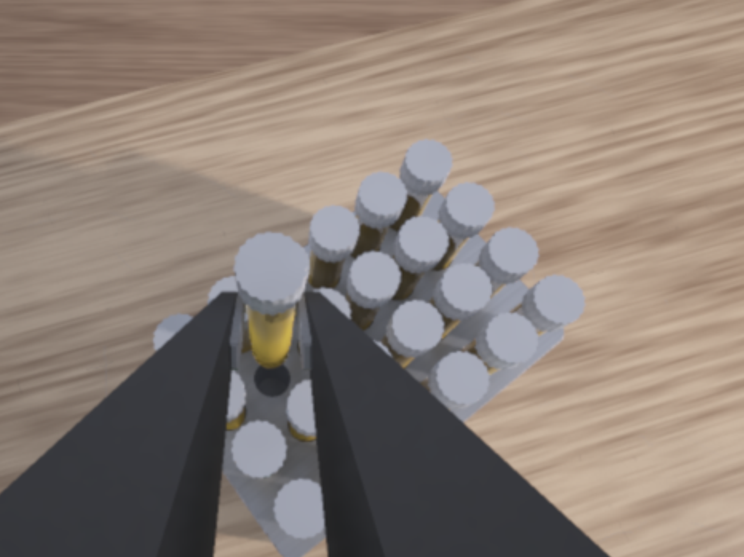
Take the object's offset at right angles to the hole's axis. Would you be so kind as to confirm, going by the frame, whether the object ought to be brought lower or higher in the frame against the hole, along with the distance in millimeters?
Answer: Lower, 4.1 mm
